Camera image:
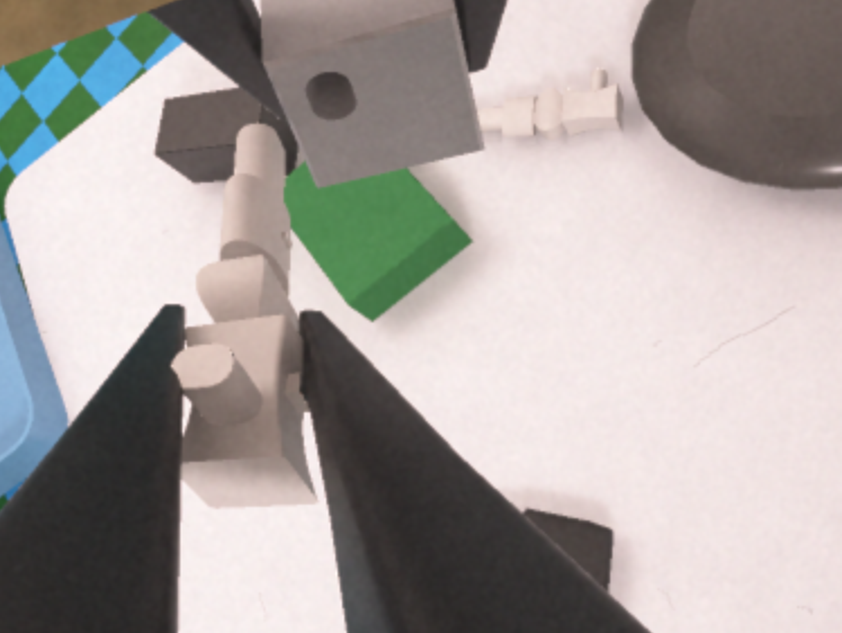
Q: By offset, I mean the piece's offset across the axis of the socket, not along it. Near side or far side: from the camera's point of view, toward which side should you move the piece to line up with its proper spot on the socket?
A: Near side

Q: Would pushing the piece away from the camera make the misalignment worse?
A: Yes

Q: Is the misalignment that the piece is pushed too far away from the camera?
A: Yes

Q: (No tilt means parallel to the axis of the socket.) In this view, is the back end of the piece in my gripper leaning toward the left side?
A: Yes

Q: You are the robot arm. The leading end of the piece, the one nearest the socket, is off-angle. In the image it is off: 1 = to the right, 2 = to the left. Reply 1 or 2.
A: 1

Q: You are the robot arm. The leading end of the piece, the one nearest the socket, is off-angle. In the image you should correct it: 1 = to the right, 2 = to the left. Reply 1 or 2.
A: 2

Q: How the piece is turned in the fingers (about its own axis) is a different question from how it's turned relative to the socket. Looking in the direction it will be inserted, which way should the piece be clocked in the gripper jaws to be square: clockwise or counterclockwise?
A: Clockwise

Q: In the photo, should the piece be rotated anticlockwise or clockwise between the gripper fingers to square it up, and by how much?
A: It should be rotated 24° clockwise between the fingers.

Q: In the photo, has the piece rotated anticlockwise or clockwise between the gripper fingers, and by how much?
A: It has rotated 24° anticlockwise between the fingers.

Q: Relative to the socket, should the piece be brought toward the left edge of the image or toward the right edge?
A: It should be brought toward the right edge.

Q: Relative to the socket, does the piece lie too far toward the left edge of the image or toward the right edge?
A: It lies too far toward the left edge.
